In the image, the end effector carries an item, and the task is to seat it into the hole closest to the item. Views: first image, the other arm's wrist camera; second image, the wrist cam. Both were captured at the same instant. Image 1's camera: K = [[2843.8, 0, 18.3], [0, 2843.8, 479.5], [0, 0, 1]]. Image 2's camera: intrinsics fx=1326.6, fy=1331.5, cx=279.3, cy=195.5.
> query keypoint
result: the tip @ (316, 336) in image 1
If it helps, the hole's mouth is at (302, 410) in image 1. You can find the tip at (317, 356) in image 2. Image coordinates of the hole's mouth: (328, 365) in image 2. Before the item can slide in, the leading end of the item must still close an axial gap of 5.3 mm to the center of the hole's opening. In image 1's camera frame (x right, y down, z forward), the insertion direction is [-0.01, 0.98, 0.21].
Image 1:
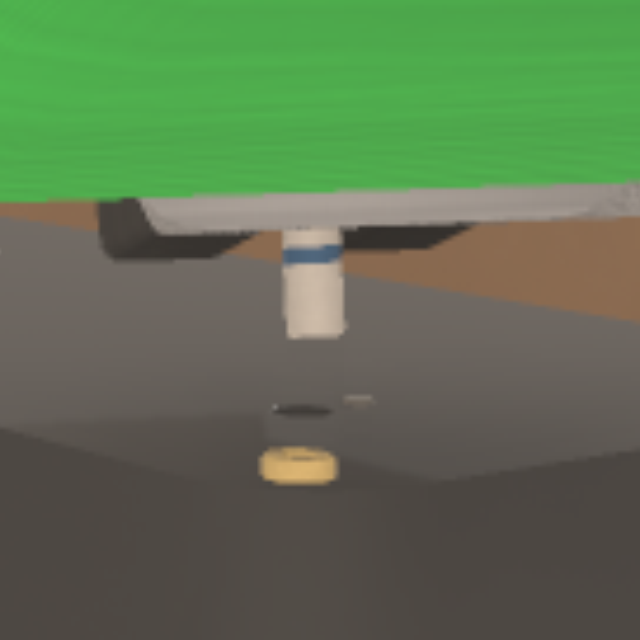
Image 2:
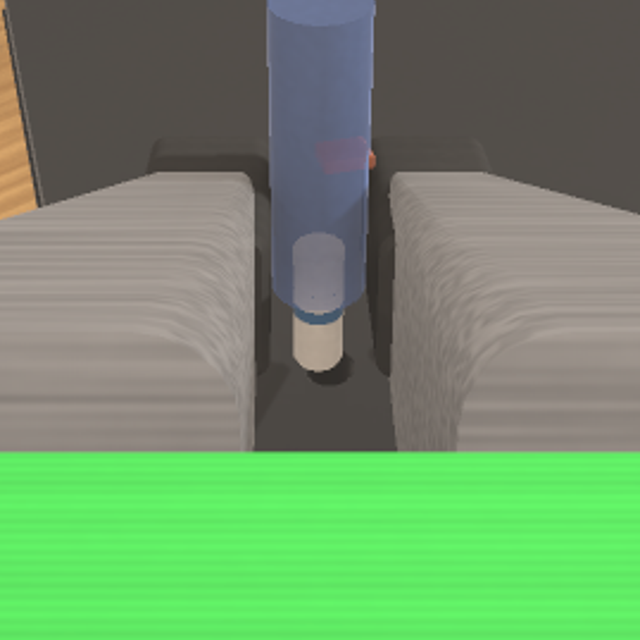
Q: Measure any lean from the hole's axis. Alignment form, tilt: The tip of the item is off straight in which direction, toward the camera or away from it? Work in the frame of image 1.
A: The tip is off straight by 8.1° toward the camera.
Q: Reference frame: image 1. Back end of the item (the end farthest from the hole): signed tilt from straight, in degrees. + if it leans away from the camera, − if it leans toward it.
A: 8.1°
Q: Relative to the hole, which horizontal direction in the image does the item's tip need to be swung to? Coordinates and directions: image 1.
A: Left
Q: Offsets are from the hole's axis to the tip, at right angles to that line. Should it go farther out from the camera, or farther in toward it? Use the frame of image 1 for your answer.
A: Farther out from the camera, 4 mm.
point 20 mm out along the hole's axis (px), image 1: (311, 89)
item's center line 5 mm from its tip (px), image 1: (311, 254)
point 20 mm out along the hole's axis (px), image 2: (335, 176)
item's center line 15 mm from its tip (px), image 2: (319, 185)
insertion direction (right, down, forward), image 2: [0.00, 0.72, 0.69]
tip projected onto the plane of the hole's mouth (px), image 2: (316, 401)
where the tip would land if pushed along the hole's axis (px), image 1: (313, 421)
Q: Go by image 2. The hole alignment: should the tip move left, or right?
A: right
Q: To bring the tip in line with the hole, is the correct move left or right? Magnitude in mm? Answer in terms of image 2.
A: 1 mm right
